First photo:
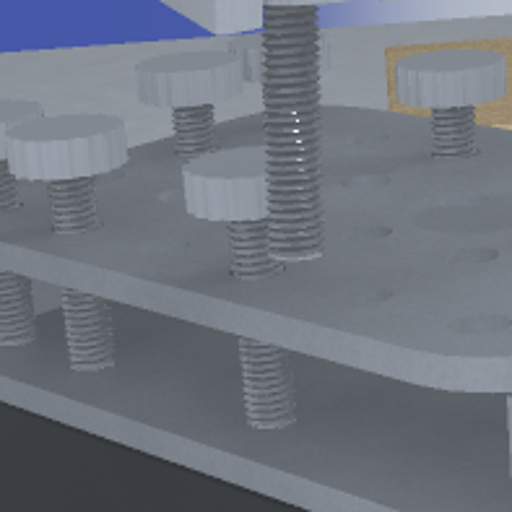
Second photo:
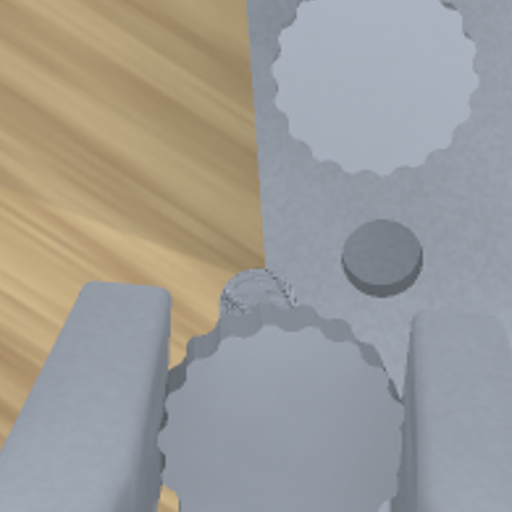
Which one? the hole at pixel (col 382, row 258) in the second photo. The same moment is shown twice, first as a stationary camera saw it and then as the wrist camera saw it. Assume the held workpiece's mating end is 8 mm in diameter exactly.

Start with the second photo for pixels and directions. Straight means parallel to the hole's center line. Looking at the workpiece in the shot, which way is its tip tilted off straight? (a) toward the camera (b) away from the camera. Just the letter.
b
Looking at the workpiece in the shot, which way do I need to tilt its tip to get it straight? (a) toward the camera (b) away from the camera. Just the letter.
a
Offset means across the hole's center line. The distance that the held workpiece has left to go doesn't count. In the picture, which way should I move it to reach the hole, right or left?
right
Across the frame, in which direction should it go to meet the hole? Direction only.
right
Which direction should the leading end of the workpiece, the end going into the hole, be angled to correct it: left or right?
right
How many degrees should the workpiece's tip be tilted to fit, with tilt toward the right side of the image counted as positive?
5°
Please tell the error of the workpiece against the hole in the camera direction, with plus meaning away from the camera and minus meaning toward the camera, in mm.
+2.5 mm
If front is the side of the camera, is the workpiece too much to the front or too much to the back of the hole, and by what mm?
Too much to the back, 2.5 mm.
